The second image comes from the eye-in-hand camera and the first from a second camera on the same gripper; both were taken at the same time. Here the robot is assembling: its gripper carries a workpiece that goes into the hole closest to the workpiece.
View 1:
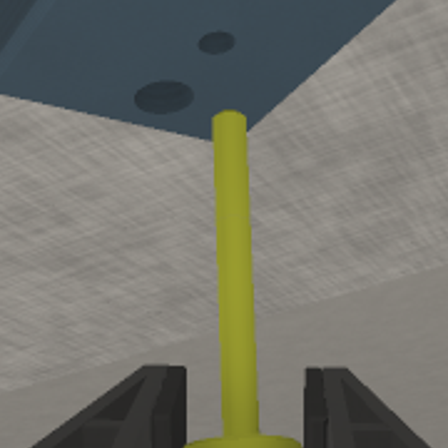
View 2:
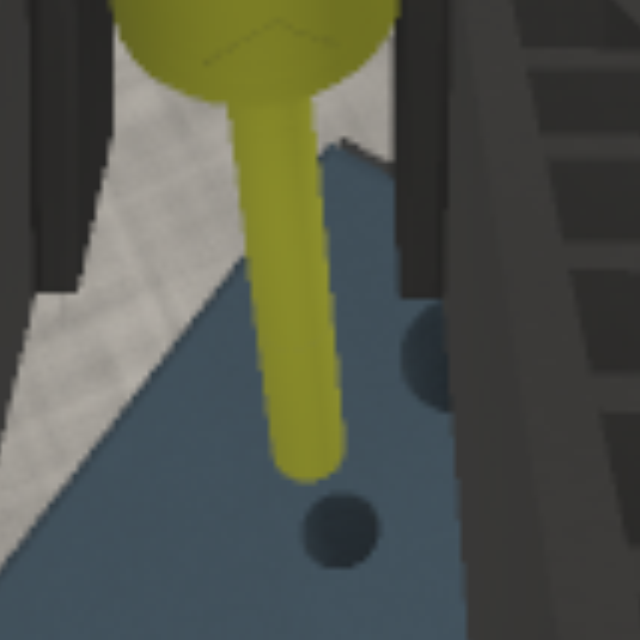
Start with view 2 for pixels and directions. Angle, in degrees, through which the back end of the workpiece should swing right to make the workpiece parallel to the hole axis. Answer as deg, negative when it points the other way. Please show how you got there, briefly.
Tip at (309, 454)
30 mm back along its center line: (278, 179)
If it were straight, that would be at (227, 216)
The difference has a component of 60.7 px right
At about 17.73 px/mm, that's 60.7 / 17.73 = 3.4 mm
Its back end leans asin(3.4 / 30) = 7° that way, so its tip points left
Answer: -7
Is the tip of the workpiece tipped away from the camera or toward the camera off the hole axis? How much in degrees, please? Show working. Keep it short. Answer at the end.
Tip at (309, 454)
30 mm back along its center line: (278, 179)
If it were straight, that would be at (227, 216)
The difference has a component of 19.8 px away from the camera
At about 15.1 px/mm, that's 19.8 / 15.1 = 1.3 mm
Its back end leans asin(1.3 / 30) = 2° that way, so its tip points toward the camera
Answer: toward, 2 deg
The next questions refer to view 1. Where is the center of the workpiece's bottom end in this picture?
(229, 114)
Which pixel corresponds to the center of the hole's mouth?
(216, 43)
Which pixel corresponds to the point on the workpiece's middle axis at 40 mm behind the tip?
(239, 396)
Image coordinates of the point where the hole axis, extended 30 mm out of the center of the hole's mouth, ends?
(244, 230)
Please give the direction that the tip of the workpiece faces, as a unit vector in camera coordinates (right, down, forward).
[-0.05, -0.96, 0.29]
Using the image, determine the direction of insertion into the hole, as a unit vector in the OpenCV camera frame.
[-0.14, -0.92, 0.36]
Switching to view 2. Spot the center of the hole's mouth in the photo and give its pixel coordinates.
(340, 530)
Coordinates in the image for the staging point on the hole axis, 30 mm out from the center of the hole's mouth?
(267, 318)
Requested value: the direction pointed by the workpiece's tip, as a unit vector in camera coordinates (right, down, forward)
[0.05, 0.73, 0.68]
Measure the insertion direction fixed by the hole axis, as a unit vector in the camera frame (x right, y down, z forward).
[0.14, 0.67, 0.73]
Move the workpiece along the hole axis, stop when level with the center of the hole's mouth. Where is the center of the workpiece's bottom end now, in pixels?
(336, 533)
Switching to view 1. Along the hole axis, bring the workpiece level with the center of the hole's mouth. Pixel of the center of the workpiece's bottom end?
(218, 42)
